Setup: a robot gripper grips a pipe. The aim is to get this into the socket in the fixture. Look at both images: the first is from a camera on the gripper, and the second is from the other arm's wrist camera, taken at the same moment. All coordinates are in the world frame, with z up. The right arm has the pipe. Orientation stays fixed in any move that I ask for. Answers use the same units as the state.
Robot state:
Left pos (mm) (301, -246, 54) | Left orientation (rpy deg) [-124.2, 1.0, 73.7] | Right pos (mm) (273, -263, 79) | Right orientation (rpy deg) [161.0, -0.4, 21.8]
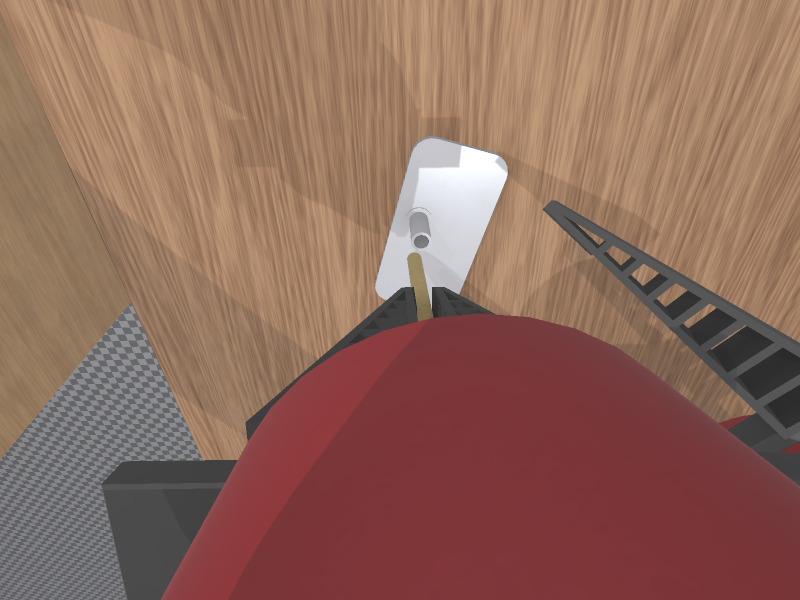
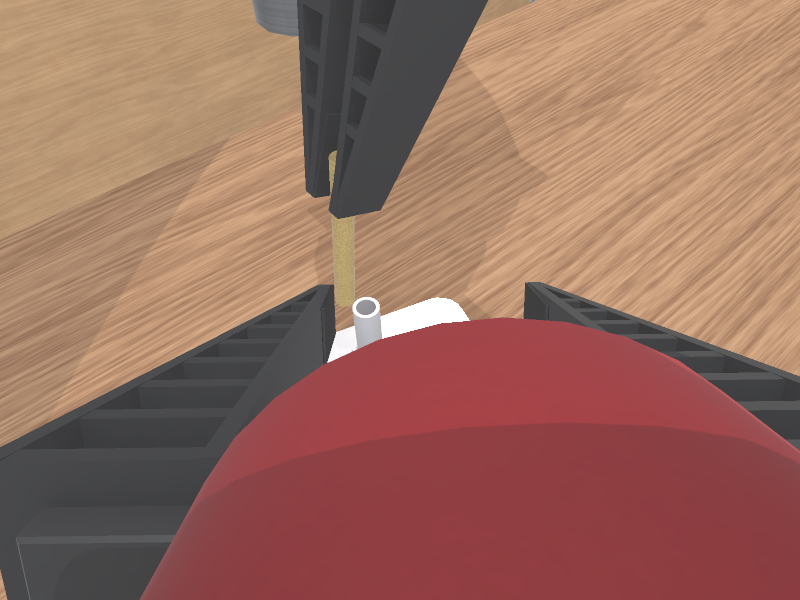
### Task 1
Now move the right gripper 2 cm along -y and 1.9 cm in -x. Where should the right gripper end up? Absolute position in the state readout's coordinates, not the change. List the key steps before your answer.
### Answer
Now at (273, -263, 79)
Move by (-19, -20, 0)
x: 273 - 19 = 254
y: -263 - 20 = -283
z: 79 + 0 = 79
Final answer: (254, -283, 79)
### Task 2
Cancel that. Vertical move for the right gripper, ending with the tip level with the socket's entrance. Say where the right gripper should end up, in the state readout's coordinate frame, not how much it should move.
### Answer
(273, -263, 73)
